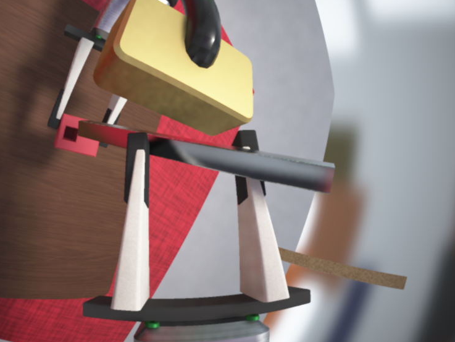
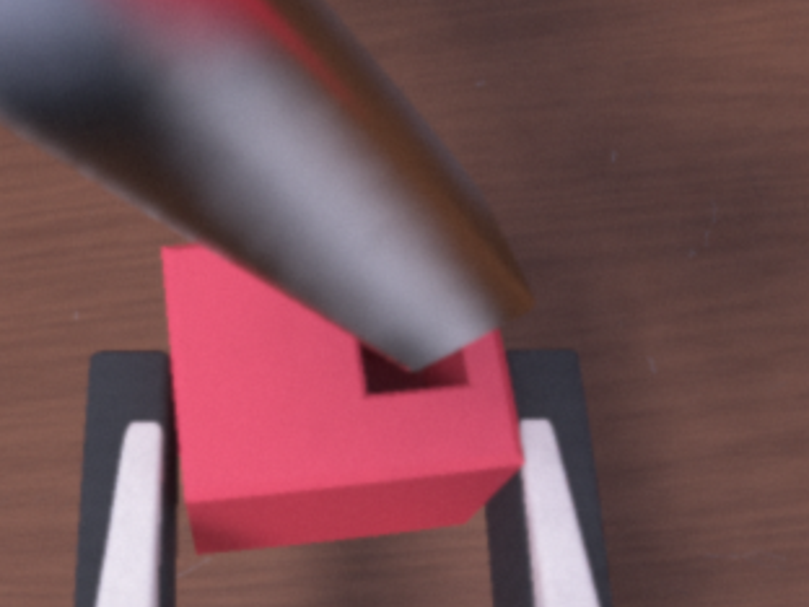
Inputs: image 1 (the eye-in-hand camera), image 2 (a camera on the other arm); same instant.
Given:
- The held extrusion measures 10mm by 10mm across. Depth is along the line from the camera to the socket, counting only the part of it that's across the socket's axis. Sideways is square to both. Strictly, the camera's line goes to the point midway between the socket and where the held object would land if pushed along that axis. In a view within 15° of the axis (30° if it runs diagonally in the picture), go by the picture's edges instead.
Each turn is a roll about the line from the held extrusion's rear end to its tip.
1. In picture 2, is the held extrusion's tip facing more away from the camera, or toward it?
Away
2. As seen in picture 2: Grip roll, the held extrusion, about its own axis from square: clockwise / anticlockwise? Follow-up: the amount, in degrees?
Clockwise, 12°
